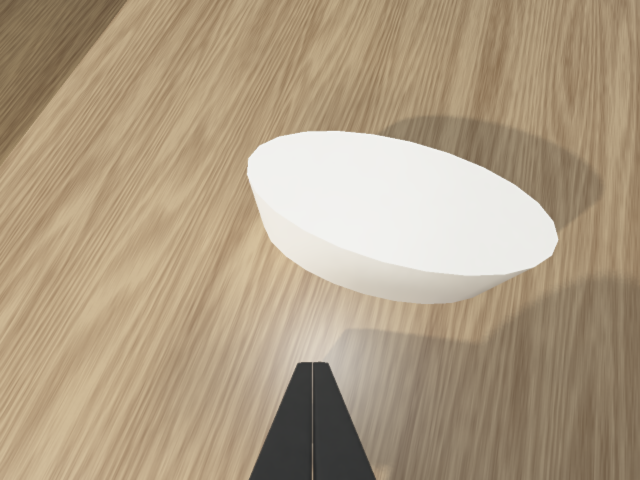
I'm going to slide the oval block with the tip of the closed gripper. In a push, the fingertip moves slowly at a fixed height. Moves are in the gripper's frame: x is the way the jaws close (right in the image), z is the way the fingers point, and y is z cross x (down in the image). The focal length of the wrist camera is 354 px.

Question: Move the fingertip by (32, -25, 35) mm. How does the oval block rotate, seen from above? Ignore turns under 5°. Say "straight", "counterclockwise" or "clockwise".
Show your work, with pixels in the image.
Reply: The push goes from (312, 368) to (400, 245).
In the image, it goes mostly up.
The center of mass is at (384, 224). Projected to the push's height, it's at (379, 236).
The push's line passes right of the center of mass.
Pushing up, right of the center of mass, turns it counterclockwise.
Answer: counterclockwise
